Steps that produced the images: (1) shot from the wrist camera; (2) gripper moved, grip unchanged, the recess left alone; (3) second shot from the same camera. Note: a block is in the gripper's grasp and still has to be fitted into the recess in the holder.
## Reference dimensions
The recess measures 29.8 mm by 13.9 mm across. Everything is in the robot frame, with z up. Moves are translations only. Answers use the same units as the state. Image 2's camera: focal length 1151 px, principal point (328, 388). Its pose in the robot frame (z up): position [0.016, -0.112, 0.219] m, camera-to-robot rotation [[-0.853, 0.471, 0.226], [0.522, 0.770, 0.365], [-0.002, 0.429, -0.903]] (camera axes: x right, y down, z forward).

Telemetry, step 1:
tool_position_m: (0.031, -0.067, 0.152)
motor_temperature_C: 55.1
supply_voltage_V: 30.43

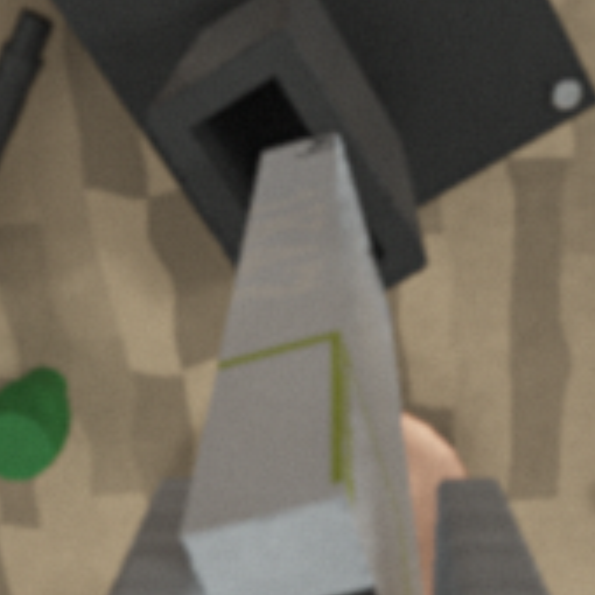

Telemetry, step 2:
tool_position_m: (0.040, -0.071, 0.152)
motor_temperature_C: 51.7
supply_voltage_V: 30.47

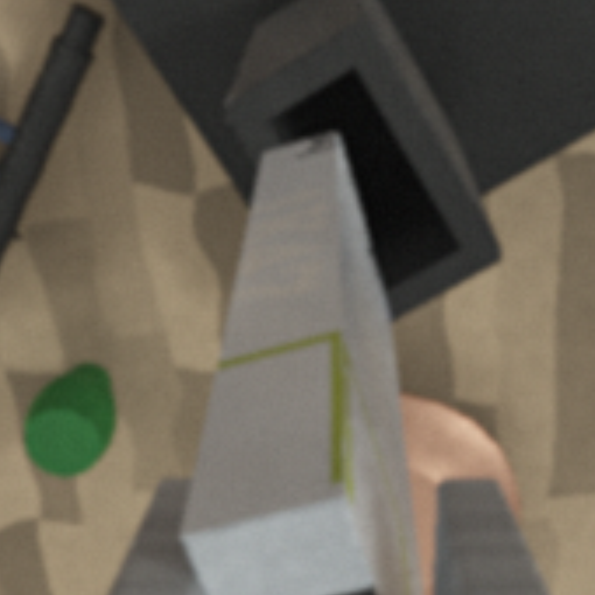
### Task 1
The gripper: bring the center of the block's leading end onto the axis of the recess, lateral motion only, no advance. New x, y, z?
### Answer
(0.034, -0.071, 0.152)
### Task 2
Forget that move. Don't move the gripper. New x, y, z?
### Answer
(0.040, -0.071, 0.152)
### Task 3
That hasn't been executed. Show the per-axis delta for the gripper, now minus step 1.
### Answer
(0.009, -0.004, 0.000)
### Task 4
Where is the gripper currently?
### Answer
(0.040, -0.071, 0.152)
